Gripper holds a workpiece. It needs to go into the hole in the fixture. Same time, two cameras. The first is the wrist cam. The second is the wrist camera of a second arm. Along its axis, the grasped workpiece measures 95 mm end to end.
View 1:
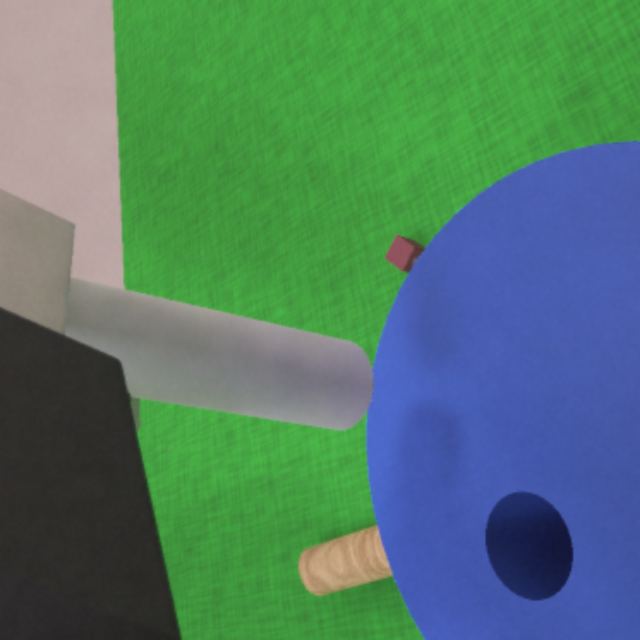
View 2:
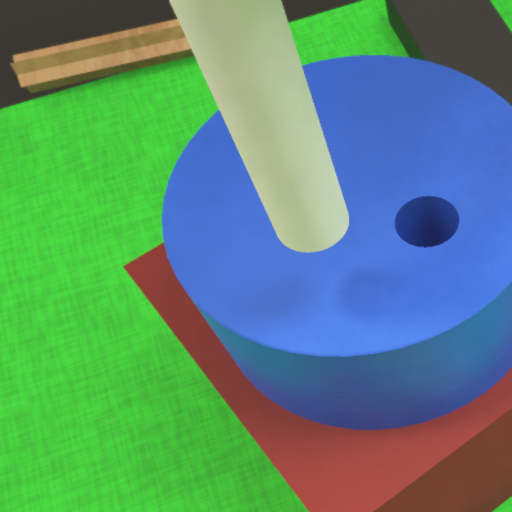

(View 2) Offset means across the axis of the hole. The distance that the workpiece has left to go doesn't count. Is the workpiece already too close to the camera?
Yes
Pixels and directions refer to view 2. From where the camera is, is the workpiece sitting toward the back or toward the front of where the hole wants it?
front
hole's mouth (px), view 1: [527, 544]
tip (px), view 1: [344, 385]
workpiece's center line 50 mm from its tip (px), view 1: [134, 344]
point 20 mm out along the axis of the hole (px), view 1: [456, 538]
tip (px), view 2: [313, 225]
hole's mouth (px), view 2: [426, 221]
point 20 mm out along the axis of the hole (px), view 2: [417, 167]
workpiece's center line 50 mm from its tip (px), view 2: [238, 31]
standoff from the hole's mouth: 26.8 mm
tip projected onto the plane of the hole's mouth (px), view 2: [339, 293]
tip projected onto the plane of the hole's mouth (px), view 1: [434, 402]
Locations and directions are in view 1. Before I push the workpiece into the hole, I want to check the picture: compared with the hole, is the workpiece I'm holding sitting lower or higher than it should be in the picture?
higher
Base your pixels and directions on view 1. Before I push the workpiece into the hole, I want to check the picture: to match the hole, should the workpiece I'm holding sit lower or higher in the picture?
lower
